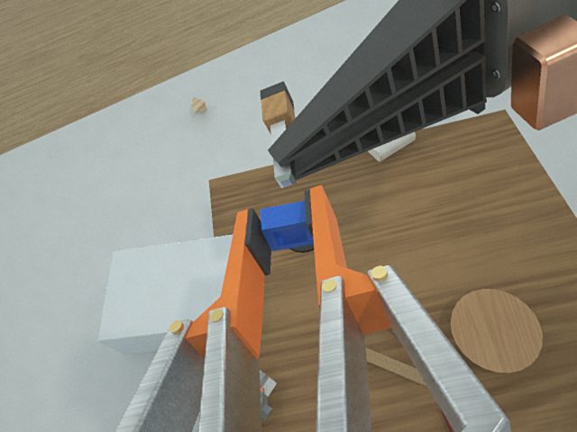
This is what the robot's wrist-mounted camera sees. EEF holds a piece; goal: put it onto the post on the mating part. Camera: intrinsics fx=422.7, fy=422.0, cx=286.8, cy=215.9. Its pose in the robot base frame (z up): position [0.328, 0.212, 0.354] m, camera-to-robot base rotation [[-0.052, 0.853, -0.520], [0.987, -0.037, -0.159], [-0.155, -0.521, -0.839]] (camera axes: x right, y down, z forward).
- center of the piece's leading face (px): (287, 216)
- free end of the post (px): (286, 183)
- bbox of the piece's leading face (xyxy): [259, 199, 314, 231]
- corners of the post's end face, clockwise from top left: (280, 181), (288, 179), (292, 184), (283, 187)
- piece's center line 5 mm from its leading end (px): (289, 226)
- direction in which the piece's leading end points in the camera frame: [-0.11, -0.85, 0.51]
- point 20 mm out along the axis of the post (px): (290, 218)
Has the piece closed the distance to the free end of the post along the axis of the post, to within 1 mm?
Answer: no
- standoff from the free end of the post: 15.5 mm
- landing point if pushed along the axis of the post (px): (285, 189)
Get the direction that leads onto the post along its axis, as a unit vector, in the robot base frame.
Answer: [-0.98, -0.15, -0.11]
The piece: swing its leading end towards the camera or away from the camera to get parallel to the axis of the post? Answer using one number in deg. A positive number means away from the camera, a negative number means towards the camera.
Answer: 8.2
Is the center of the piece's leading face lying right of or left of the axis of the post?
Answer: left
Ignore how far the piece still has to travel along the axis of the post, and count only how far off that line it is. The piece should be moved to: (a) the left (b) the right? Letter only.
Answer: b
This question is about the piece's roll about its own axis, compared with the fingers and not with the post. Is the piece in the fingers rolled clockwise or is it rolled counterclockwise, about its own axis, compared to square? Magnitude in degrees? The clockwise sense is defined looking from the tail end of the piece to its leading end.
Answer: 10.4° clockwise
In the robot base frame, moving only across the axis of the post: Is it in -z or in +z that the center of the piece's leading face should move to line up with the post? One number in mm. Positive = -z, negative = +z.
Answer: -4.1
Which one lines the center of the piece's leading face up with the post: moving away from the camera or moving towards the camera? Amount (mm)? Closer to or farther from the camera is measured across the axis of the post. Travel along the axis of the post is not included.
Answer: 4.2 mm towards
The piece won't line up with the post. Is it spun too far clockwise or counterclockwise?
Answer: It's spun 10.5° too far clockwise.
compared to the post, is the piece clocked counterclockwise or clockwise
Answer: clockwise
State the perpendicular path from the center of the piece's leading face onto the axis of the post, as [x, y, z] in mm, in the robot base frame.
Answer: [-0.6, 1.1, 4.1]
